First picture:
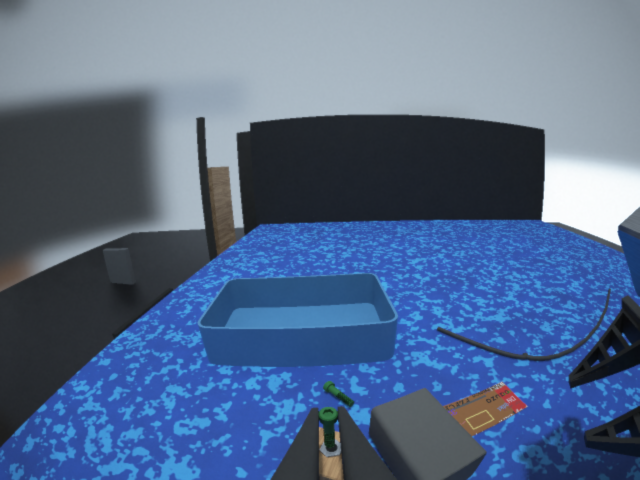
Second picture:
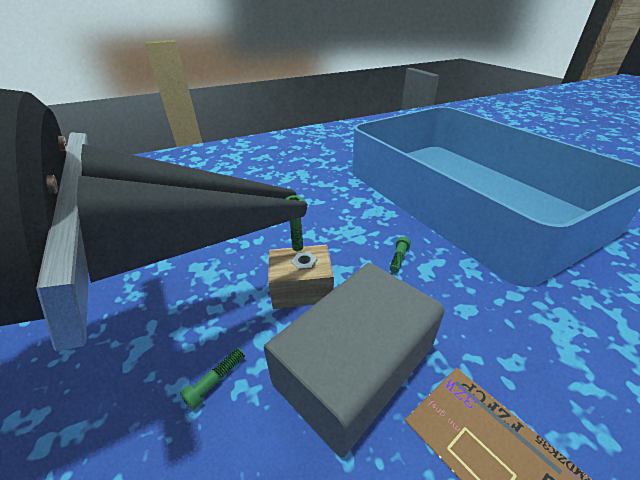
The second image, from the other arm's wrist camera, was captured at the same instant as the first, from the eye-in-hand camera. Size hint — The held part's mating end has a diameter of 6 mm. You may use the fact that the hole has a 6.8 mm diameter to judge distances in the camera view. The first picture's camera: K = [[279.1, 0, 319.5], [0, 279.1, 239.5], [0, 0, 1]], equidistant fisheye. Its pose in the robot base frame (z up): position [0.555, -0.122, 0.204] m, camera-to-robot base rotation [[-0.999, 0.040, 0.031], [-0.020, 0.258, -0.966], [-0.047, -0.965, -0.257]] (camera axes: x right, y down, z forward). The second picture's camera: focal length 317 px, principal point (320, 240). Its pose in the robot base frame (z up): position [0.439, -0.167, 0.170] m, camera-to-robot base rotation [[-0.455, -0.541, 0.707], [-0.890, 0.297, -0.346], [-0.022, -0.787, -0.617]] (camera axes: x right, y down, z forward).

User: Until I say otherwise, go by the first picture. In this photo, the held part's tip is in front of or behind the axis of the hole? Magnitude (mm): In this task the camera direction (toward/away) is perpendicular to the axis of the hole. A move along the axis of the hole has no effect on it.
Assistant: 2.8 mm in front

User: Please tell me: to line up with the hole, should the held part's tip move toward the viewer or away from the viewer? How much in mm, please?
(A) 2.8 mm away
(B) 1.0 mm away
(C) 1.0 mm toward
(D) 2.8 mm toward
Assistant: A

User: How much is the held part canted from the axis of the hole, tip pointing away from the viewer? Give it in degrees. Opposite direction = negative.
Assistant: 0

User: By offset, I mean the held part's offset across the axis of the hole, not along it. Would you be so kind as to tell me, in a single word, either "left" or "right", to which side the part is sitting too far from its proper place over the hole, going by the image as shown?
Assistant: left

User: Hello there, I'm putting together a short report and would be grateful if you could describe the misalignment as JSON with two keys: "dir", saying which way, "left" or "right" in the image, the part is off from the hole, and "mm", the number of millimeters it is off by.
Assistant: {"dir": "left", "mm": 1.0}

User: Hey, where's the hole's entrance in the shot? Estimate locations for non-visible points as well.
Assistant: (331, 447)

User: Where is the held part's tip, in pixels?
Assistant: (329, 443)

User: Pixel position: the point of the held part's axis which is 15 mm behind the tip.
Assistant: (328, 429)

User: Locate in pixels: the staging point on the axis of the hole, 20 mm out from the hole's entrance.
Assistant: (330, 428)

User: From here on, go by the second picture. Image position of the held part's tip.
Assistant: (297, 247)

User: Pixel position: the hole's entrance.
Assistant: (304, 259)

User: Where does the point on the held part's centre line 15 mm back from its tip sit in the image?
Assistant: (295, 224)

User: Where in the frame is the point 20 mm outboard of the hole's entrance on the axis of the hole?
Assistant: (302, 229)

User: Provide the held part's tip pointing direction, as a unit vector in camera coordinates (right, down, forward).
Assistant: [0.02, 0.79, 0.62]

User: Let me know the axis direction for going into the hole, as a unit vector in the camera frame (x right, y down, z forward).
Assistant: [0.02, 0.79, 0.62]

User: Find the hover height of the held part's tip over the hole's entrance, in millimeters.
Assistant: 8.5

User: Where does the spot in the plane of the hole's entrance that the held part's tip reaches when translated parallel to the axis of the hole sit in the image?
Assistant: (298, 260)

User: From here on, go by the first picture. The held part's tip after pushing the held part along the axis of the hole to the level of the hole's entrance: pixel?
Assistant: (330, 451)

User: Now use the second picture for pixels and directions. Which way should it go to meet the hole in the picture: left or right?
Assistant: Right

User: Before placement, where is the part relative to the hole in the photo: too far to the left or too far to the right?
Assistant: It's too far to the left.
